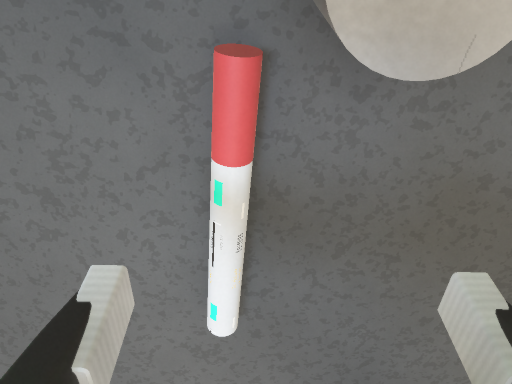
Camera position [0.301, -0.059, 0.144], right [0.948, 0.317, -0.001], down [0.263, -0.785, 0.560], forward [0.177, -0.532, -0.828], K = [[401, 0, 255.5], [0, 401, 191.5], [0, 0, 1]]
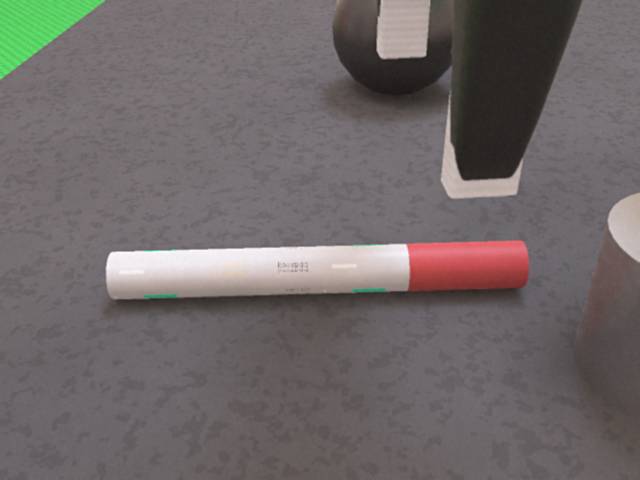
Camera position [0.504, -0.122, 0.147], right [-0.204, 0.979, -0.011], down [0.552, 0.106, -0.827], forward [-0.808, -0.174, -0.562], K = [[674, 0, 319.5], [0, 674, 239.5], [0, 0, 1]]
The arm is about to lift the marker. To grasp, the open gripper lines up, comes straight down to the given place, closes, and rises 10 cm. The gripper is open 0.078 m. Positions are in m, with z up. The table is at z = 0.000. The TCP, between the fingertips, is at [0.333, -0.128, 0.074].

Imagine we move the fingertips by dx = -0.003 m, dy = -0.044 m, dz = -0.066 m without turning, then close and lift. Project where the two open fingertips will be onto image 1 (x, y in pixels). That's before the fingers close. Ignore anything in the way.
[147, 238] and [323, 241]

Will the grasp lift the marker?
Yes.
